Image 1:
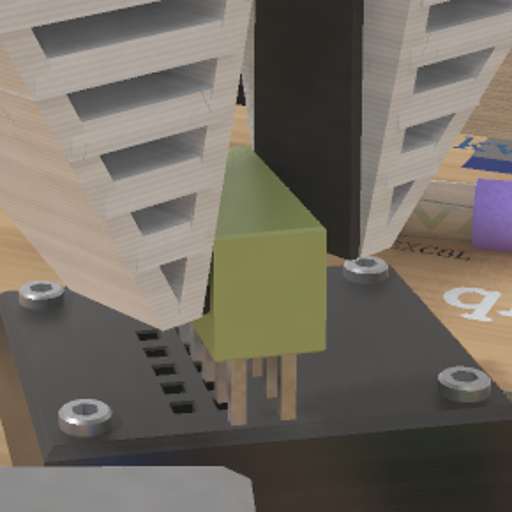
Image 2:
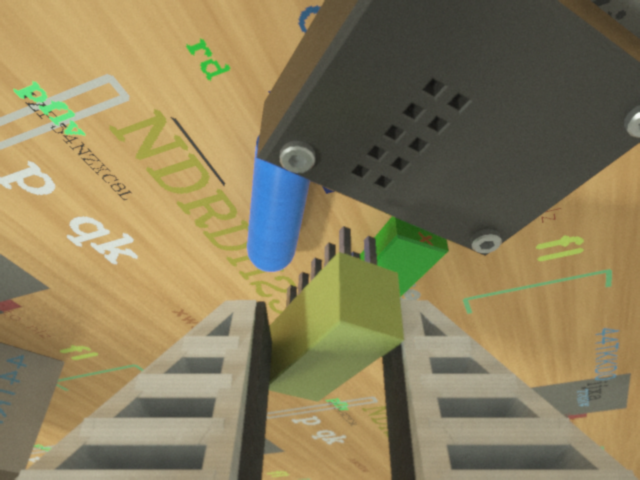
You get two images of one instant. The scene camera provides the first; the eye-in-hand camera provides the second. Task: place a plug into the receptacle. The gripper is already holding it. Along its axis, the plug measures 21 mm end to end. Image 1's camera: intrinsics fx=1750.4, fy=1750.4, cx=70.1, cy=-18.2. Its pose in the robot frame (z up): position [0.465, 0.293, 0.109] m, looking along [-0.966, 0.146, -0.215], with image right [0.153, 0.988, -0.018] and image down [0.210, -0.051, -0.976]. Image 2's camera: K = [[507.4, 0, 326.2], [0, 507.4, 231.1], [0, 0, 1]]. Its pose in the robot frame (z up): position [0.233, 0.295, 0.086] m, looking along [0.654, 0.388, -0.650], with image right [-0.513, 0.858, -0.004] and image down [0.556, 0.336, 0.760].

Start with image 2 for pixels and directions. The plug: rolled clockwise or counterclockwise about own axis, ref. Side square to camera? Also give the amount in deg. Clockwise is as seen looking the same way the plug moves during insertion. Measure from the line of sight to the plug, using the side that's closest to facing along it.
29.3 deg clockwise

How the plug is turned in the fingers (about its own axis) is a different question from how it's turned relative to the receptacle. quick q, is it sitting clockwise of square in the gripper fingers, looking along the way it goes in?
yes

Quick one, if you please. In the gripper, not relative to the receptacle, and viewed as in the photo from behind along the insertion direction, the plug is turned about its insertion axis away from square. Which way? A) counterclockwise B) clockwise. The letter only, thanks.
B

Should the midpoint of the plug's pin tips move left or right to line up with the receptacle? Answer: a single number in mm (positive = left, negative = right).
-15

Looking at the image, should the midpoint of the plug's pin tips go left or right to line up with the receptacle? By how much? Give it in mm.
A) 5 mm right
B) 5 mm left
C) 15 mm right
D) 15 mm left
C

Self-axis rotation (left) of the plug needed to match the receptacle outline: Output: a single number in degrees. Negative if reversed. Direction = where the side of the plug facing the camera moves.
-1.4

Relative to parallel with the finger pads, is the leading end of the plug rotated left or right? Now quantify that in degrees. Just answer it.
0.6 deg right

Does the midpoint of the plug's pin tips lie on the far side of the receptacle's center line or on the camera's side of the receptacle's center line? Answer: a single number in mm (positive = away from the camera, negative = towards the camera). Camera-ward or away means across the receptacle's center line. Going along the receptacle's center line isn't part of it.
20

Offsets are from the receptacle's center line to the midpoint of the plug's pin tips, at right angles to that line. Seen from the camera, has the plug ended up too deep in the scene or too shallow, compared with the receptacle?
Too deep
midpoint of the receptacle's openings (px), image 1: (186, 367)
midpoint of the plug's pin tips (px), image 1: (234, 375)
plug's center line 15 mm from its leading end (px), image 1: (233, 240)
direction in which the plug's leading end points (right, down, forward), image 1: [0.02, 0.98, 0.22]
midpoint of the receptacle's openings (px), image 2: (406, 140)
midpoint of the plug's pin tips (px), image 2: (328, 264)
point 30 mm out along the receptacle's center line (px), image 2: (429, 287)
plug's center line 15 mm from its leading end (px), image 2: (327, 336)
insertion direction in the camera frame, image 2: [0.00, -0.76, 0.65]
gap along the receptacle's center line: 10 mm
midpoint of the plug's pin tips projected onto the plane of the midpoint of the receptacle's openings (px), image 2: (328, 222)
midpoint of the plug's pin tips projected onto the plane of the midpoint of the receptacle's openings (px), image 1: (234, 467)

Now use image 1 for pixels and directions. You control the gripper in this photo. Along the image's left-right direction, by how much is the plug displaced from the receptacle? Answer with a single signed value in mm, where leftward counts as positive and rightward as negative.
-5 mm
